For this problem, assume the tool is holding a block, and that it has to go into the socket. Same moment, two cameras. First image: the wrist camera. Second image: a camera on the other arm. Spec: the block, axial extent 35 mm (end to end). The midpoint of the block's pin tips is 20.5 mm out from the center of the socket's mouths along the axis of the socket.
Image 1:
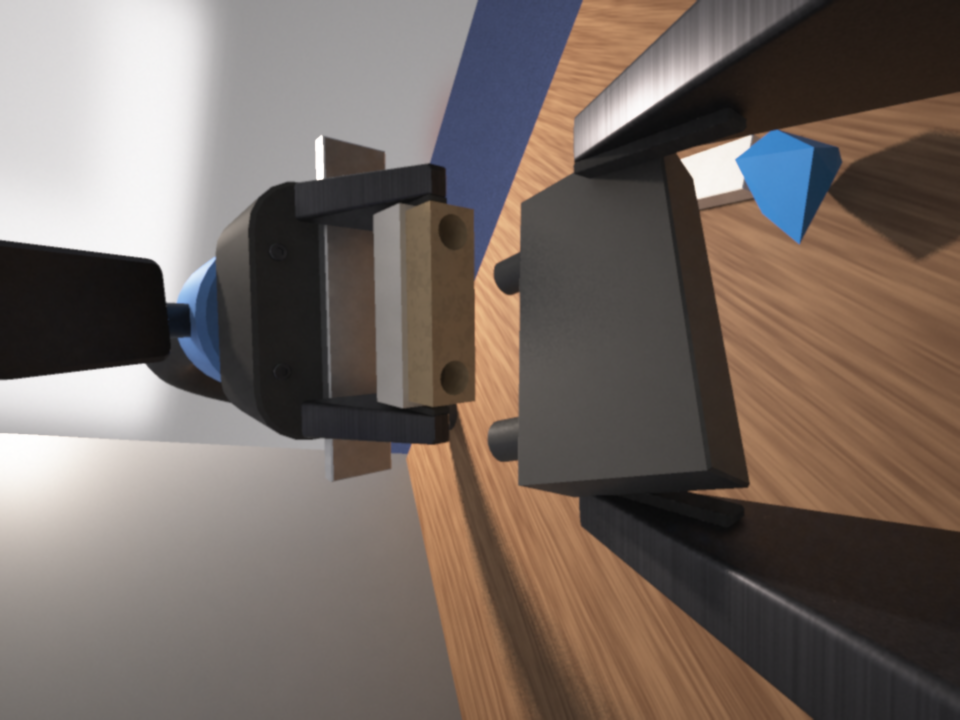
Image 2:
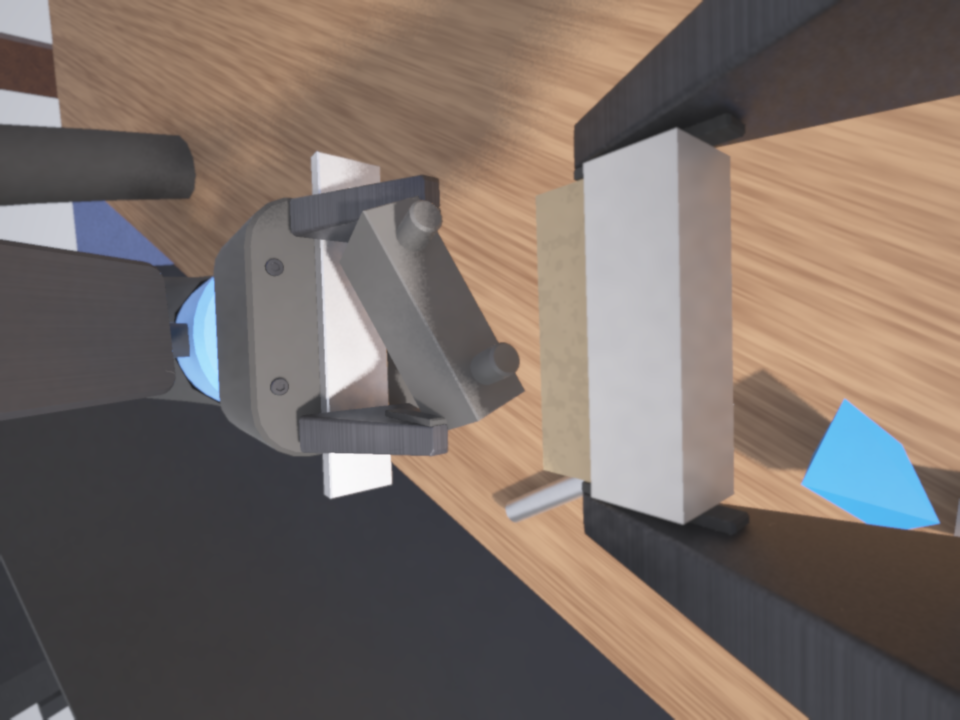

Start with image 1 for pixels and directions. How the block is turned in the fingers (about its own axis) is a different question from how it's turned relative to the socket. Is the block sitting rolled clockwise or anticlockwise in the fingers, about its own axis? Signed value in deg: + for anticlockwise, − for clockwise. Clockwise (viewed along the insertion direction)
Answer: -23
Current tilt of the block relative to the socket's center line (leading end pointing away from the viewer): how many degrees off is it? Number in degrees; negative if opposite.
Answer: -11
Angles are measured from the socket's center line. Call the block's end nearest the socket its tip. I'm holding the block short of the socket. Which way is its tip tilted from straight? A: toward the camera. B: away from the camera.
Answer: A
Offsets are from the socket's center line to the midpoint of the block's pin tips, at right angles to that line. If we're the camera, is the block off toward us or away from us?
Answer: toward us
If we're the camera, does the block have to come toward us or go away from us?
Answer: away from us
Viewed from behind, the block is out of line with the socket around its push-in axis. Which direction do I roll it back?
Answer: Counterclockwise
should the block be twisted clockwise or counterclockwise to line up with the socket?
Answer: counterclockwise
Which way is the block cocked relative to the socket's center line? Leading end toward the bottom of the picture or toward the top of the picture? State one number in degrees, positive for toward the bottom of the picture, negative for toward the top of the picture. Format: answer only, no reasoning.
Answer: 16
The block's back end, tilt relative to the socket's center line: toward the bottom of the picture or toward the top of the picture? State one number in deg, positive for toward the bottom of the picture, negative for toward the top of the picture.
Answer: -16
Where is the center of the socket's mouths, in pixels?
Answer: (454, 305)
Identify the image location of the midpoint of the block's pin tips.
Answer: (501, 354)
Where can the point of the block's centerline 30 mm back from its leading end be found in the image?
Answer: (661, 302)
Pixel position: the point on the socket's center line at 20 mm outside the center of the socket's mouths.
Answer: (515, 301)
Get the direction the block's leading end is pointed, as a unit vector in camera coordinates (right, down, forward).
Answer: [-0.73, 0.24, 0.64]
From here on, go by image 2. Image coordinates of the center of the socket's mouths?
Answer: (563, 333)
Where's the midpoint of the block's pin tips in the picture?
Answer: (466, 286)
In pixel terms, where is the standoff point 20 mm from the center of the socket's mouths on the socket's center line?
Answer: (486, 336)
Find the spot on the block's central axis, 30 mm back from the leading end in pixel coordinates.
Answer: (415, 331)
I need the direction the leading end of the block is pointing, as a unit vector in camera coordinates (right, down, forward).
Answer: [0.45, -0.26, -0.86]
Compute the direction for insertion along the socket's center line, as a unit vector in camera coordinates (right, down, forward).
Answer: [0.64, 0.01, -0.77]
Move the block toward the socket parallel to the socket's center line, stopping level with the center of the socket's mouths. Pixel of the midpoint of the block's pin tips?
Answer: (545, 273)
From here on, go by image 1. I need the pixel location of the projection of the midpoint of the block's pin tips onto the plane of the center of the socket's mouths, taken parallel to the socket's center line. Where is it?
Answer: (439, 351)
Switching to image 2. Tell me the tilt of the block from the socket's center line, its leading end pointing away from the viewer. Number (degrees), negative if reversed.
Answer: -10
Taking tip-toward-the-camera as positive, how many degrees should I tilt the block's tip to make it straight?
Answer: -10 degrees
